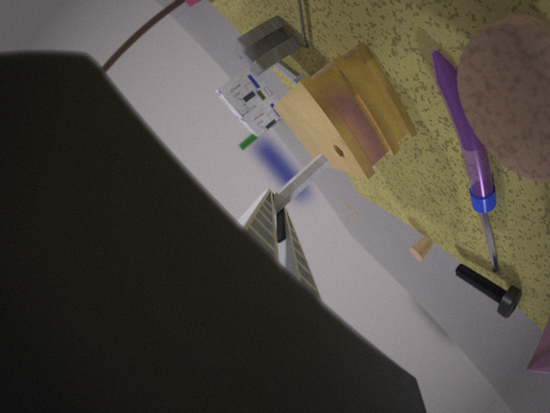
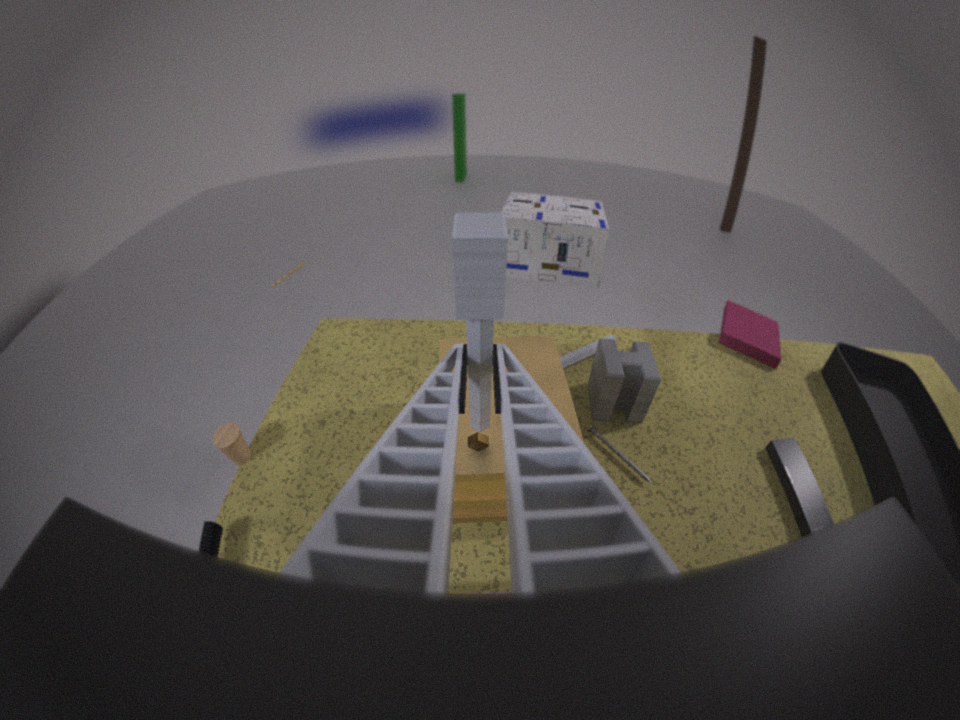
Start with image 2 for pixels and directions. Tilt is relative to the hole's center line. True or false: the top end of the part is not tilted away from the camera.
True
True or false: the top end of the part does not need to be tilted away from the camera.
False
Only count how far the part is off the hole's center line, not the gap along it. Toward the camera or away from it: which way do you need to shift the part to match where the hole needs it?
Toward
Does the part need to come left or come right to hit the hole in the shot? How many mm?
Left, 1 mm
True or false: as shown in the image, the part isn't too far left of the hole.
True
